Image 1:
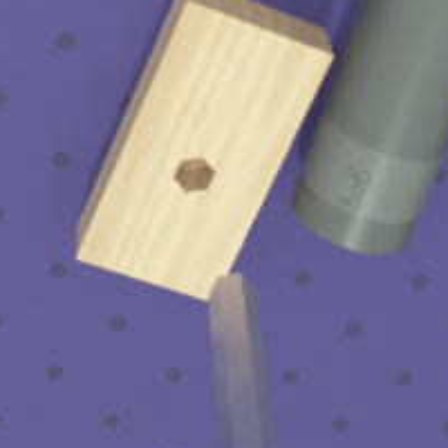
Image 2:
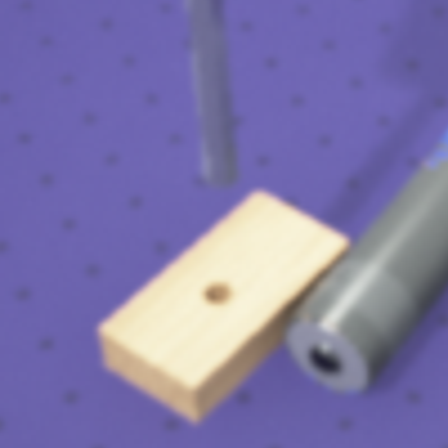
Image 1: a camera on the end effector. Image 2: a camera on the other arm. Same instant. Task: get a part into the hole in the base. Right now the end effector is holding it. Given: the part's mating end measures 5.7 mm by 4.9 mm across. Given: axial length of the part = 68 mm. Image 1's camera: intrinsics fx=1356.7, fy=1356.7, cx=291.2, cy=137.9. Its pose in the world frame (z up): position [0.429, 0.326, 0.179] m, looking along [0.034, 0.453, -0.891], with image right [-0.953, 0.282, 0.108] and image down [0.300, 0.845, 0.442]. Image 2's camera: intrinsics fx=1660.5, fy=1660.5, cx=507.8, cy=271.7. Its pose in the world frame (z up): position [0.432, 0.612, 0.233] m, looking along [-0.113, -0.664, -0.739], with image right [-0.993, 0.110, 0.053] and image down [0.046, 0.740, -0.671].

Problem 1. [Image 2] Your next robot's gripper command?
Swing the part's rear end 2 deg nearer to the camera, pivoting on its tip. Shift the part 2.8 mm to the left and 1.7 mm further from the camera. Then slide it straight in.
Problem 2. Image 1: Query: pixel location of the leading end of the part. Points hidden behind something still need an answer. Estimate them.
[231, 290]
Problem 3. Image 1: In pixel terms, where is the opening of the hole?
[194, 175]
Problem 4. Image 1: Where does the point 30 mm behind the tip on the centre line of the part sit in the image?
[248, 440]
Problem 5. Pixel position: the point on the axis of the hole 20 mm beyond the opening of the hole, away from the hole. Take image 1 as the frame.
[201, 248]
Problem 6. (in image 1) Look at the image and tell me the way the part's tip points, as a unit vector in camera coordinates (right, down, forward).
[-0.10, -0.41, 0.91]
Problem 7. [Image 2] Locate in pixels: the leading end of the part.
[222, 179]
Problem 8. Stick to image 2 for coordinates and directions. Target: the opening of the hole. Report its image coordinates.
[218, 293]
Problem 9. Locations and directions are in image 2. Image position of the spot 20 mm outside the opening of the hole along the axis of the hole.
[209, 214]
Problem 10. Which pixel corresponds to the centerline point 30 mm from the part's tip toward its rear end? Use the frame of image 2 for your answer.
[207, 32]
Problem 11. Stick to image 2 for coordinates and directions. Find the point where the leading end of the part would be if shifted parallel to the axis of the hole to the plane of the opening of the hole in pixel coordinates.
[234, 298]
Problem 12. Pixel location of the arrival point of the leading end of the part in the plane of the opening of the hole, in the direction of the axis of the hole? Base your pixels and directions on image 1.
[217, 177]
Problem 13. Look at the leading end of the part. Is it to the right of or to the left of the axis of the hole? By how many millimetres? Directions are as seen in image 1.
Right, 3.1 mm
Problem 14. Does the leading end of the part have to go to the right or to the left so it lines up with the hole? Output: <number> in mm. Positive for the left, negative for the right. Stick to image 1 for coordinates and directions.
3.1
